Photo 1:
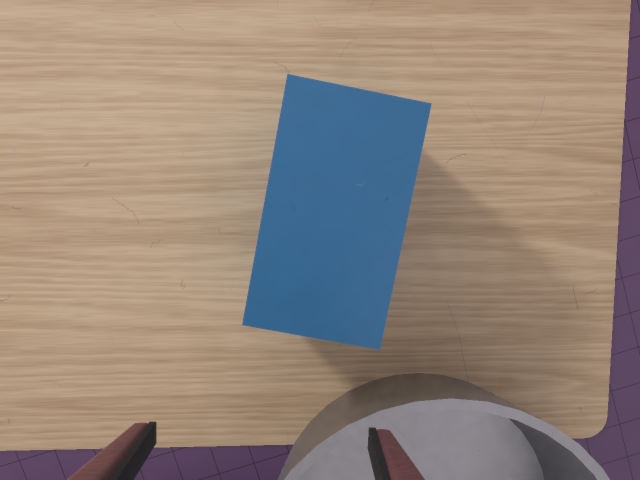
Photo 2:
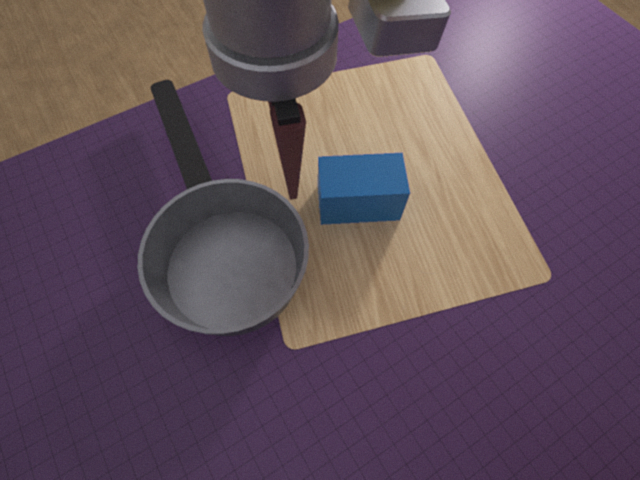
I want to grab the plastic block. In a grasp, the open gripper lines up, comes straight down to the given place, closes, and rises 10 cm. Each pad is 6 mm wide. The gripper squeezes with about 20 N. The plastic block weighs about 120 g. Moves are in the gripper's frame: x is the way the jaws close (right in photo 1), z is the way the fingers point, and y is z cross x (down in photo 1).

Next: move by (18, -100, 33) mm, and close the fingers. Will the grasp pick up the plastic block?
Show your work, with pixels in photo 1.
Open fingertips: (246, 93) and (422, 102)
Their height above the table: 21 mm
Way in: clear.
The fingers overlap it by 25 mm from their tips.
They only catch its edge, so the first finger pushes it aside.
Answer: No.
